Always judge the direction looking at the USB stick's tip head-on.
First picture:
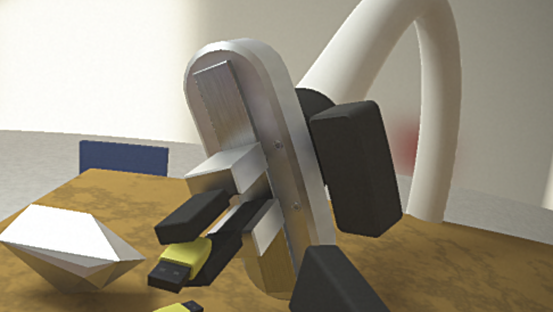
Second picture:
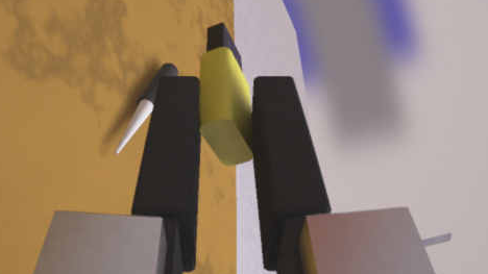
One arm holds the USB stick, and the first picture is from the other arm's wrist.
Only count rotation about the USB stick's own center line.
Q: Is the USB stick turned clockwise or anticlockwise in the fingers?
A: clockwise
